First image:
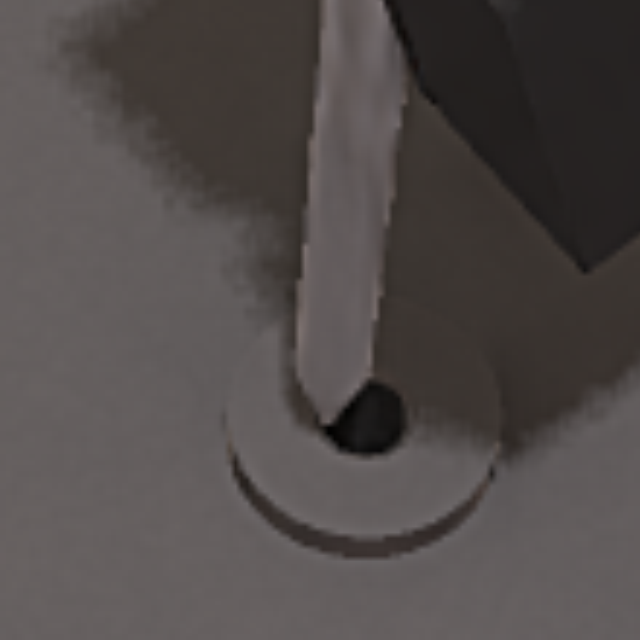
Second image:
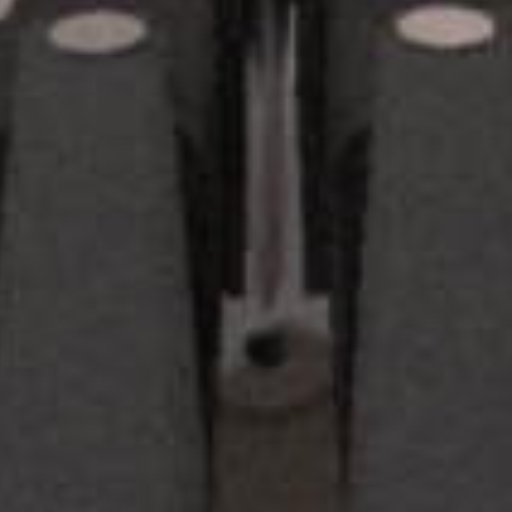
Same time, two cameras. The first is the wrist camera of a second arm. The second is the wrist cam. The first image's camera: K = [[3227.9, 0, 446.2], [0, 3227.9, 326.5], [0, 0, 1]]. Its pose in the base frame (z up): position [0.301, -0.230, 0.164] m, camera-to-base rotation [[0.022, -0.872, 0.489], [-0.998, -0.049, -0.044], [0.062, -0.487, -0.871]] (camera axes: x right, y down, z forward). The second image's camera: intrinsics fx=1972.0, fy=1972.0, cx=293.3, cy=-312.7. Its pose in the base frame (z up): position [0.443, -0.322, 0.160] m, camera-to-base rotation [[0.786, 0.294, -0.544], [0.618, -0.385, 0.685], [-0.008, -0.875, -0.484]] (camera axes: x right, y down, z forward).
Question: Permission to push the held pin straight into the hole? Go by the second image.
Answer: No. Tilt the held pin's upper end 2.4° away from the viewer, pivoting on its tip. Move the held pin 0.0023 m toward the viewer. Then slide it straight in.

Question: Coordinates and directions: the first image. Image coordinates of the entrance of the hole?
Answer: [365, 413]

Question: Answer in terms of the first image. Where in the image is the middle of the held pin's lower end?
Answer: [326, 421]

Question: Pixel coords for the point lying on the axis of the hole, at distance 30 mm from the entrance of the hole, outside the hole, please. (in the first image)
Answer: [397, 42]

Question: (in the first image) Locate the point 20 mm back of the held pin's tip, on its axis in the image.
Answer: [352, 170]

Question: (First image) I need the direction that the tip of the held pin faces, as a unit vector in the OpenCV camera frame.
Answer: [-0.08, 0.52, 0.85]

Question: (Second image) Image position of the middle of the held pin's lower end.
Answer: [266, 310]

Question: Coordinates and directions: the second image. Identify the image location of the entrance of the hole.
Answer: [267, 347]

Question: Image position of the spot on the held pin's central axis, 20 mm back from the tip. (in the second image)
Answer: [268, 132]

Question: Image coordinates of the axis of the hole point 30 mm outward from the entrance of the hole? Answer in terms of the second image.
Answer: [262, 62]

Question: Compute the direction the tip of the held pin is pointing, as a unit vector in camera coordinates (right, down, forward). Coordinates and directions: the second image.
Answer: [-0.01, 0.85, 0.52]

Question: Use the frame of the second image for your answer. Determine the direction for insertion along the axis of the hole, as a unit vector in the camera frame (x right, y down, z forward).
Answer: [0.01, 0.87, 0.48]

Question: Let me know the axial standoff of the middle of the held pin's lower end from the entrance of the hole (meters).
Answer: 0.0018

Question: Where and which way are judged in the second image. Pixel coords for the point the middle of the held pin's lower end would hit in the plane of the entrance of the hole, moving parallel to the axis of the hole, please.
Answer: [267, 325]

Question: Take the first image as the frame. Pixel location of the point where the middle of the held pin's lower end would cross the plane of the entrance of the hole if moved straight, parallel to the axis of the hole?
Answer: [325, 439]

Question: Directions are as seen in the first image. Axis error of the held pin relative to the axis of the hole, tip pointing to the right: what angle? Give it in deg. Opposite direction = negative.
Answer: -1.0
